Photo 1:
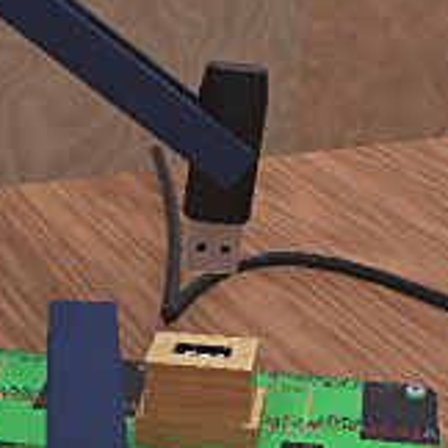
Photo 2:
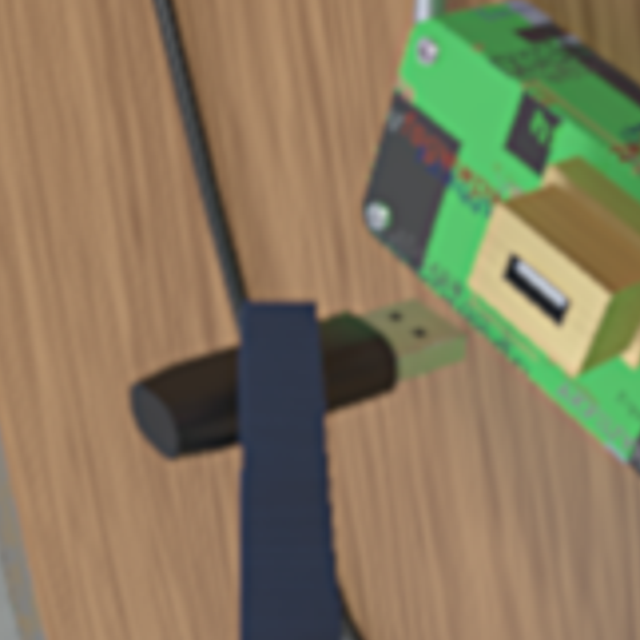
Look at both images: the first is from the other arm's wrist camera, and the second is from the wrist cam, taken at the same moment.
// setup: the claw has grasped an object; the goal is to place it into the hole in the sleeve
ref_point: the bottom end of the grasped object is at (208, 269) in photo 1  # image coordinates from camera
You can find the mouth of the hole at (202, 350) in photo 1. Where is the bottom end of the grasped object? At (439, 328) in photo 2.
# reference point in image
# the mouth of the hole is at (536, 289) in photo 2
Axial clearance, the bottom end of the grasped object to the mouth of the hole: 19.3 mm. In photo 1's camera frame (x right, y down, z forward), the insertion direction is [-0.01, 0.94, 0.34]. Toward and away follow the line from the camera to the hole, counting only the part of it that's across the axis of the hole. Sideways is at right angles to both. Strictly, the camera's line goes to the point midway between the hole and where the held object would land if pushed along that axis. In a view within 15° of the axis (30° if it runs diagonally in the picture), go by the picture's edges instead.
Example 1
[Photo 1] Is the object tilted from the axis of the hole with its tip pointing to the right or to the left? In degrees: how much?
Left, 6 deg

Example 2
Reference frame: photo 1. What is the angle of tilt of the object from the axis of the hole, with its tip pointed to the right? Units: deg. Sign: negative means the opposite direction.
-6

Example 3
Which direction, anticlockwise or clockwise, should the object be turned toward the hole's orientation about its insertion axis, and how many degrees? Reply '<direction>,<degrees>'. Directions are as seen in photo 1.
clockwise,15

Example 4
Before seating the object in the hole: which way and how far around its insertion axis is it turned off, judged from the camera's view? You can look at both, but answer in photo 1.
counterclockwise 15°

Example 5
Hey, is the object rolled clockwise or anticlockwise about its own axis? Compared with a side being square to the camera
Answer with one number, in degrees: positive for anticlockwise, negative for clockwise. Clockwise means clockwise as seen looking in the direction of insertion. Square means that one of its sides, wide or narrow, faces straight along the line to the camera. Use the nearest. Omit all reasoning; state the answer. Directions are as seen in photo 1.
10
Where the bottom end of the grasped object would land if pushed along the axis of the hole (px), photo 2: (531, 290)
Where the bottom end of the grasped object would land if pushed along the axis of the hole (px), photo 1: (206, 349)

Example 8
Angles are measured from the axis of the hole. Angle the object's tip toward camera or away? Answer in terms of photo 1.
away

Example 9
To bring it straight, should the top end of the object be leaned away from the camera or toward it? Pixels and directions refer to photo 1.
Lean it 2 degrees toward the camera.
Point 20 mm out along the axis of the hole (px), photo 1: (204, 266)
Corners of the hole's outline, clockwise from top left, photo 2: (512, 252), (570, 302), (560, 327), (502, 277)
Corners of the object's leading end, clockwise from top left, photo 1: (179, 263), (233, 267), (236, 275), (182, 270)
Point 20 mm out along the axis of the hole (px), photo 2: (439, 329)

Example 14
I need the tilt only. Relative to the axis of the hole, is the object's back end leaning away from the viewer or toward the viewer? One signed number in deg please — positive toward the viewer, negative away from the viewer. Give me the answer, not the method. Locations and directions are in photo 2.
-6
